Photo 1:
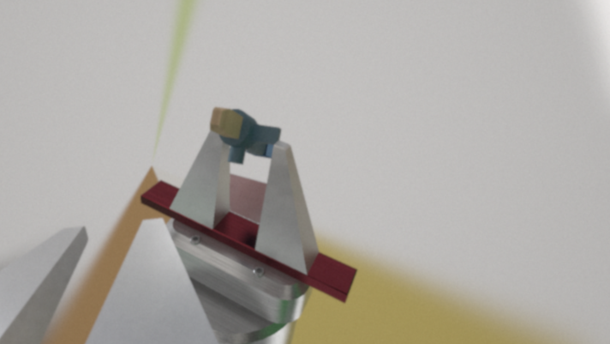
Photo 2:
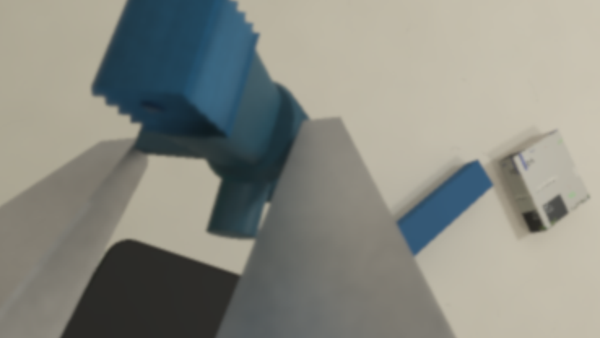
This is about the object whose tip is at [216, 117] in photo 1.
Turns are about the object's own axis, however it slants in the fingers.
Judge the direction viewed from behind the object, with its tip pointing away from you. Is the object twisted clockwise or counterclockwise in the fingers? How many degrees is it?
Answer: clockwise, 11 degrees
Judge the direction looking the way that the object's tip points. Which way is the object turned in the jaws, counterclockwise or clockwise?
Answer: clockwise
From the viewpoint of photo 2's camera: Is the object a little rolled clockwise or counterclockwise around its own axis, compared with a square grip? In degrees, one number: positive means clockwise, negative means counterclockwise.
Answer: 11
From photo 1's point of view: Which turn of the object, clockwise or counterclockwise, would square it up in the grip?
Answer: clockwise
